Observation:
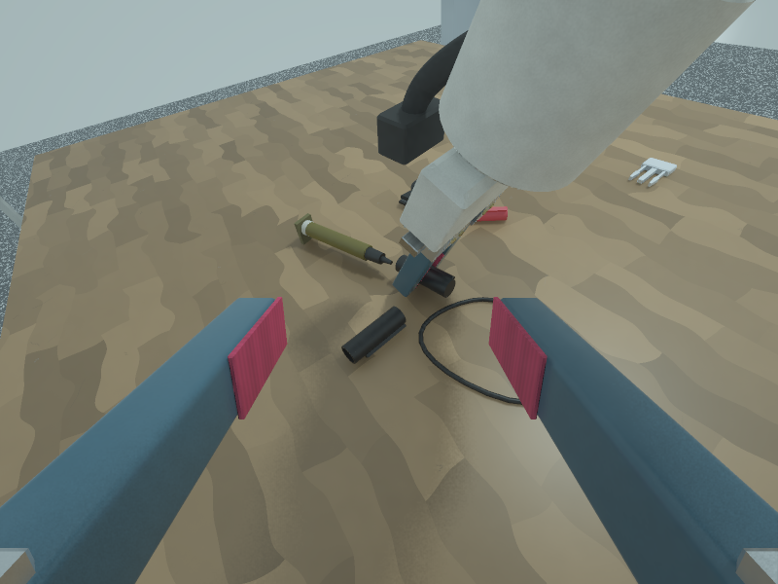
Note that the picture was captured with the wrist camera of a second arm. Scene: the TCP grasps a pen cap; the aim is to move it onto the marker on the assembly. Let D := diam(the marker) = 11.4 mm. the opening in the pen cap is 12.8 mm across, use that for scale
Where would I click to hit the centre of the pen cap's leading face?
(401, 263)
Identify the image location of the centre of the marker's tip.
(391, 262)
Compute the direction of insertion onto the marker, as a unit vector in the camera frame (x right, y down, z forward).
[-0.80, -0.37, 0.46]
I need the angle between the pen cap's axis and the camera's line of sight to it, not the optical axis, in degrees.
59 degrees
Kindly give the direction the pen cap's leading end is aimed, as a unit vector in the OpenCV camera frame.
[-0.74, -0.44, 0.50]
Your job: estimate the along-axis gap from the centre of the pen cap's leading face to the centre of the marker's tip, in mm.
6.6 mm
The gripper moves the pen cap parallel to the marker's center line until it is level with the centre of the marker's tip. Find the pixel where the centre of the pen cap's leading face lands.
(394, 260)
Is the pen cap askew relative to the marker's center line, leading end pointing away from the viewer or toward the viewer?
Away
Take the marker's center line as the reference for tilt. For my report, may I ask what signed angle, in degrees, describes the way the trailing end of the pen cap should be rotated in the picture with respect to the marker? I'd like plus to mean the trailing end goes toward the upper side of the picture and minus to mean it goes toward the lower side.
+5°
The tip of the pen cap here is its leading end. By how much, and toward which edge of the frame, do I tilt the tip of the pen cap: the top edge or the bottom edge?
5° toward the bottom edge
